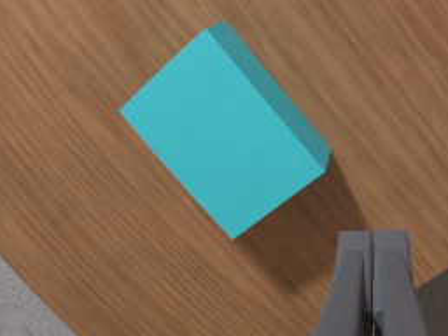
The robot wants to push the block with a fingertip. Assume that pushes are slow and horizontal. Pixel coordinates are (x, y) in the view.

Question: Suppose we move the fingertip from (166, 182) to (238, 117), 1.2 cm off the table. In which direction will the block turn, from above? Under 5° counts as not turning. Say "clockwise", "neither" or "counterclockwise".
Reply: neither
